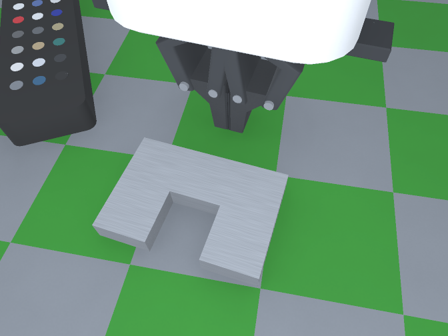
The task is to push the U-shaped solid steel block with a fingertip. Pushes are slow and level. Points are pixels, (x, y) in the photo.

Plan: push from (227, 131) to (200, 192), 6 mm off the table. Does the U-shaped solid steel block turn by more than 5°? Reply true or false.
false
